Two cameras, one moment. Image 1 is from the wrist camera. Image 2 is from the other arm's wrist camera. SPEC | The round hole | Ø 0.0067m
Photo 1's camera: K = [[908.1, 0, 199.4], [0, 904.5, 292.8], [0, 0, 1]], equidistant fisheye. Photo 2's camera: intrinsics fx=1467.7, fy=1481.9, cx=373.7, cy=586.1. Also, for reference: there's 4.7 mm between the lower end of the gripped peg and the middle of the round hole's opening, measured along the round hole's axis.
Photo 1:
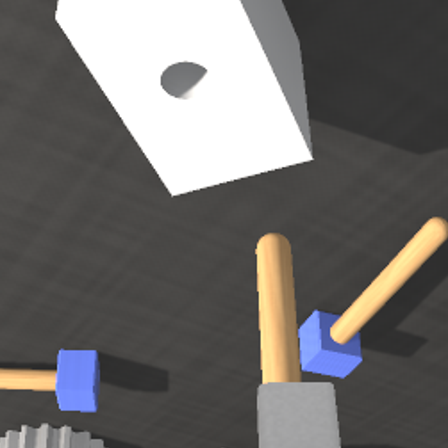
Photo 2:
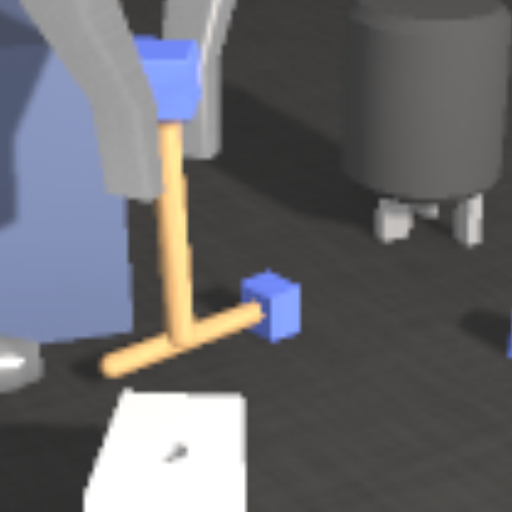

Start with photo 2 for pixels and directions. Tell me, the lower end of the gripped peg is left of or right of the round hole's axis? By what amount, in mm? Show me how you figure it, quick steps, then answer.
Tip at (181, 346), round hole at (166, 451)
Gap along the axis ≈ 4.7 mm
Pushed straight in, it lands at (182, 369)
Its miss has a component of 19.8 px right
Scale that way ≈ 5.6 px/mm
Offset = 19.8 / 5.6 = 3.5 mm
=> 3.5 mm right

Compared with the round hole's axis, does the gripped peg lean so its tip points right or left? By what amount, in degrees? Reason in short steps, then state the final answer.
Tip at (181, 346)
50 mm back along its center line: (160, 76)
If it were straight, that would be at (168, 71)
The difference has a component of 7.9 px left
At about 6.06 px/mm, that's 7.9 / 6.06 = 1.3 mm
Its tail end leans asin(1.3 / 50) = 1° that way, so its tip points right
=> 1 degree right

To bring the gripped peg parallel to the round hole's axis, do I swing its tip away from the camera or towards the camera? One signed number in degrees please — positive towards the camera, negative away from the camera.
3

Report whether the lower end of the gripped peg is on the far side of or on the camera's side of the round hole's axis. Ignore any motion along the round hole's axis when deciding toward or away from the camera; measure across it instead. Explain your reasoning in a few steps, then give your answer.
Photo 2: tip at (181, 346), round hole at (166, 451)
Photo 1: tip at (272, 237), round hole at (185, 80)
Let g be the gap along the axis, d the offset away from photo 2's camera, and s the offset to the right in photo 2
s ≈ 3.5 mm
In photo 2 it looks 19.2 mm out along the axis: 0.87 g + 0.5 d = 19.2
In photo 1 it looks 13.6 mm across the axis (right is positive): 0.55 d - 0.84 s = 13.6
Solving: g = 4.8 mm, d = 30.1 mm
=> far side
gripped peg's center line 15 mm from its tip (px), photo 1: (277, 316)
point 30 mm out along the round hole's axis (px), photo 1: (183, 262)
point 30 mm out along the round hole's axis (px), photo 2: (157, 286)
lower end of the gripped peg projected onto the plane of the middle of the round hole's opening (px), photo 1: (271, 213)

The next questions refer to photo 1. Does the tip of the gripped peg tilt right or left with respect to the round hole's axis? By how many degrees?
0 degrees
